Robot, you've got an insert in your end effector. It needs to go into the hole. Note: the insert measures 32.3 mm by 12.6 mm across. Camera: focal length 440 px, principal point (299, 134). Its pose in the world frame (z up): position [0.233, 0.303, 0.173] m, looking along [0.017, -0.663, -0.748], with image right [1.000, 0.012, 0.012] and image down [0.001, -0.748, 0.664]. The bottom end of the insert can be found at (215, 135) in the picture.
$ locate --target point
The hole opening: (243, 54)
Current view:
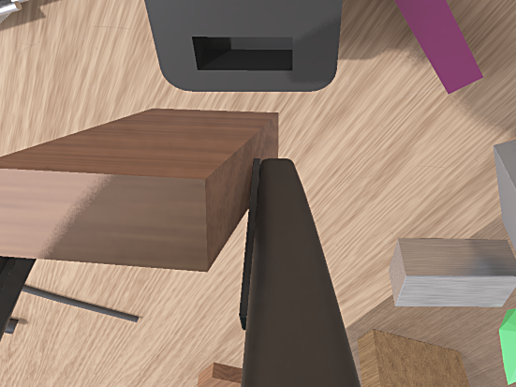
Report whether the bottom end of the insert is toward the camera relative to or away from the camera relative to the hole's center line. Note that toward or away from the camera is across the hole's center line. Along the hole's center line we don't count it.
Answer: Toward
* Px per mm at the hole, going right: 3.0

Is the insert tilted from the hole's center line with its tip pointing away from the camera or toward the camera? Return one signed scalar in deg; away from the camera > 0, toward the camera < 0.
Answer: 28

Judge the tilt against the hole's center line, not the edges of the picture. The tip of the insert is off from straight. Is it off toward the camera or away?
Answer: away

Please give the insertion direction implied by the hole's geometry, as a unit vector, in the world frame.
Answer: [0.00, 0.00, -1.00]
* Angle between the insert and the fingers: 31 degrees
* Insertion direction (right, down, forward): [-0.01, -0.66, 0.75]
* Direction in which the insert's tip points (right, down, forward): [0.12, -0.20, 0.97]

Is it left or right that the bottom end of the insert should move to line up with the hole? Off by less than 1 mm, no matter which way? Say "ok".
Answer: Right

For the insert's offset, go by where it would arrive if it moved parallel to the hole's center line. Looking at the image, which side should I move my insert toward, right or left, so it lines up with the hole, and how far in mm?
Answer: Right, 4 mm

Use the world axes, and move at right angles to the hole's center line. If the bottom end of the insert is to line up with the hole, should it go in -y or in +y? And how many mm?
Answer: 4 mm -y

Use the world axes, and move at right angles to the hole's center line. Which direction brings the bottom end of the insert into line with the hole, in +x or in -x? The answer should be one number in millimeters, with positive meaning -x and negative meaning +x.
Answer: -3

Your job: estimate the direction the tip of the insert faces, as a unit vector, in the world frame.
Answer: [0.14, -0.49, -0.86]
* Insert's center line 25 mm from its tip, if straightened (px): (199, 214)

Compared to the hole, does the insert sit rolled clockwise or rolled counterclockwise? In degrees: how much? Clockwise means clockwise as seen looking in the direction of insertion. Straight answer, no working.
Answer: 1 degree counterclockwise
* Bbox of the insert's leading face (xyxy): [152, 108, 278, 162]

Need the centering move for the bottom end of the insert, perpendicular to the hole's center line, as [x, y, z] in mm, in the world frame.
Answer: [3.2, -3.6, 0.0]

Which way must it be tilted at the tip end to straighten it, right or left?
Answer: left

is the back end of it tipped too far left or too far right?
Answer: left
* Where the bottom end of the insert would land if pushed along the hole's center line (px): (233, 44)
